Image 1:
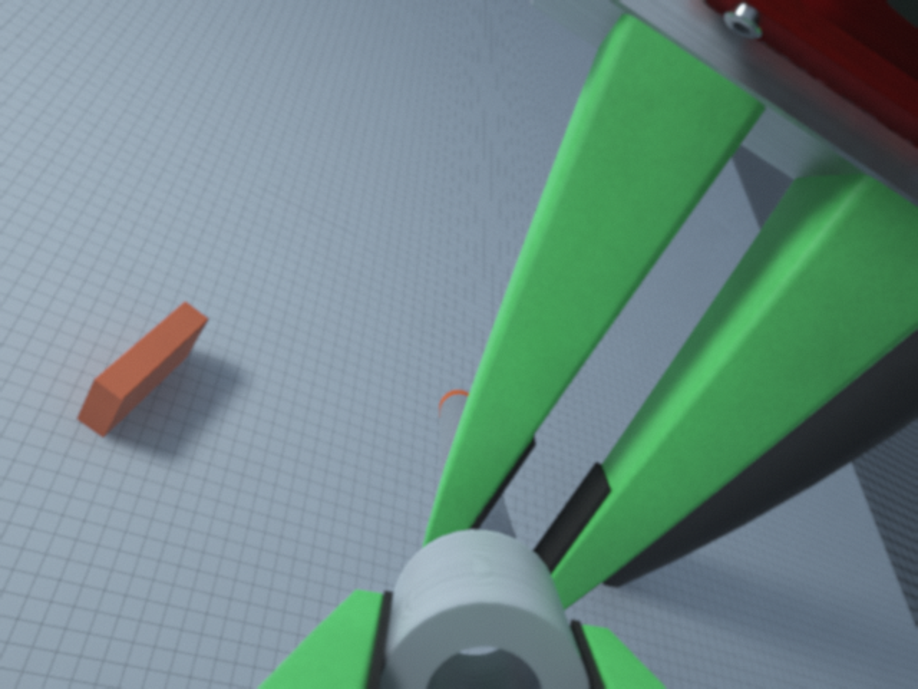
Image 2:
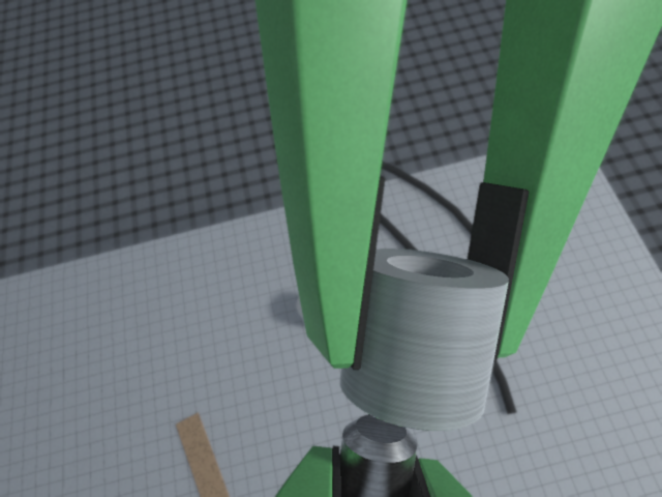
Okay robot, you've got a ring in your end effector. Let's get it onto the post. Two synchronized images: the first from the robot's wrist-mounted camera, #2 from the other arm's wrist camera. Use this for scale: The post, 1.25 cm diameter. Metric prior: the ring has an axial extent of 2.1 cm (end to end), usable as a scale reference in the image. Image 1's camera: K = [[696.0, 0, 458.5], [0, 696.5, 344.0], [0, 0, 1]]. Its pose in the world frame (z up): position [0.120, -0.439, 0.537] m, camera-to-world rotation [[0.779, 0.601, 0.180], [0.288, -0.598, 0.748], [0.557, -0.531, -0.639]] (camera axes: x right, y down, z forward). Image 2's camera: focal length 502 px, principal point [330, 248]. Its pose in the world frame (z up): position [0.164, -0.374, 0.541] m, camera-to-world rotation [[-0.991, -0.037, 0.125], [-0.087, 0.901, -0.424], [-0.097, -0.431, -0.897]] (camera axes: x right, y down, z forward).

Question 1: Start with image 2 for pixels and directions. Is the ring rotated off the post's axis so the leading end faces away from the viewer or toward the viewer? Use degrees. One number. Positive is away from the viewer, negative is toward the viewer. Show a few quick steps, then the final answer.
If it were straight, the ring would be seen about 63° from end-on
It's seen about 64° from end-on
Its back end leans 64 - 63 = 1° away from the viewer, so its leading end points toward the viewer
Final answer: -1
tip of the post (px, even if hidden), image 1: [492, 601]
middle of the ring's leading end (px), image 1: [475, 609]
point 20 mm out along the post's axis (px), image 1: [506, 678]
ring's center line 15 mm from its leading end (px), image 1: [480, 672]
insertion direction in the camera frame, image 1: [-0.04, -0.10, 0.99]
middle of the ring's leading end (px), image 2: [410, 391]
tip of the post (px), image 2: [381, 427]
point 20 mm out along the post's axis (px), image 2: [396, 314]
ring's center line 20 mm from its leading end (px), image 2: [428, 272]
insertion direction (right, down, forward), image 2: [-0.10, 0.97, 0.22]
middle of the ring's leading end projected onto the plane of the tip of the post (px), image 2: [404, 431]
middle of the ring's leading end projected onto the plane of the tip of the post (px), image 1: [472, 586]
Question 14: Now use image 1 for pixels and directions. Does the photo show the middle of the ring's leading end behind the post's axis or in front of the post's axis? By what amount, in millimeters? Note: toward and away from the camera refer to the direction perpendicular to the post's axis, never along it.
in front, 2.8 mm
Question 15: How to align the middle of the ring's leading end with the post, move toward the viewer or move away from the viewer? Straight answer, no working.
away
